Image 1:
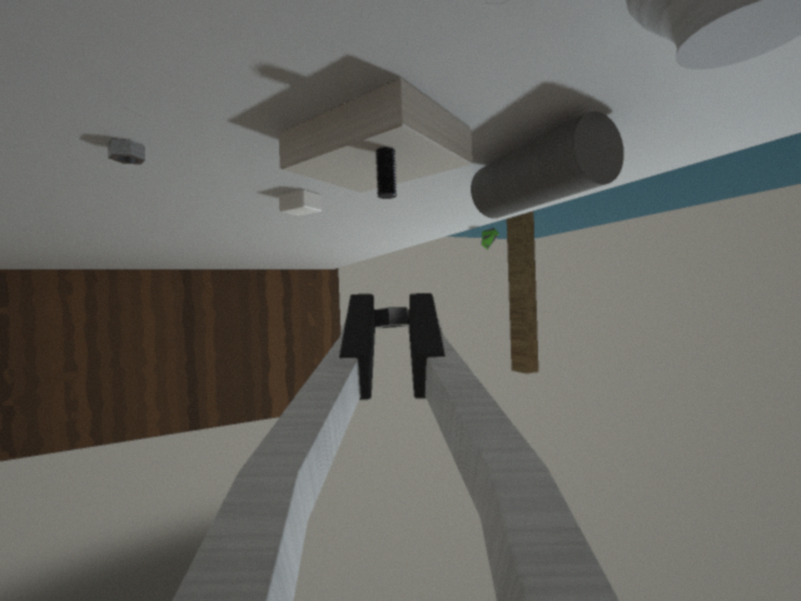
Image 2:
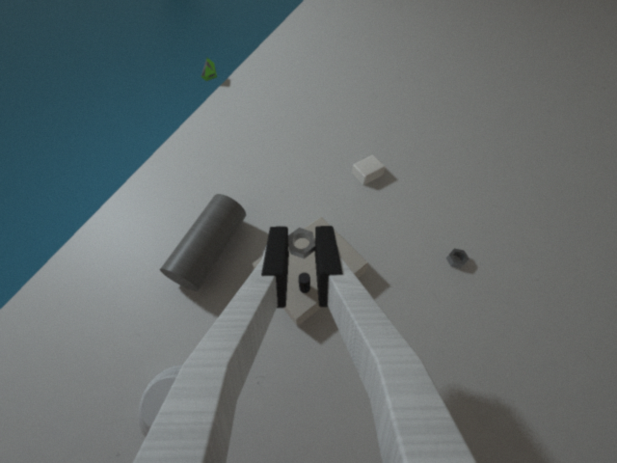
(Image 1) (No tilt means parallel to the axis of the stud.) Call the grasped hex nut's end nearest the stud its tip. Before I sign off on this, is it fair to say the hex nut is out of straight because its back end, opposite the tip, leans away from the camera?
No
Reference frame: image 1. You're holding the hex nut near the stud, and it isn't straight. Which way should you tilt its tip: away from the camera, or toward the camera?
toward
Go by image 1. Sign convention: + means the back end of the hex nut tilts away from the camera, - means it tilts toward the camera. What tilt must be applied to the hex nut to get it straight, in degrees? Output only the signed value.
+8.8
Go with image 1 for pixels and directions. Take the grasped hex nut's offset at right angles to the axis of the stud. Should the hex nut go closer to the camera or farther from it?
Farther
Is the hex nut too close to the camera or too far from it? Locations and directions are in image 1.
Too close
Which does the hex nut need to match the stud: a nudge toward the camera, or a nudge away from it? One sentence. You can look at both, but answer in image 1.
It needs a nudge away from the camera.
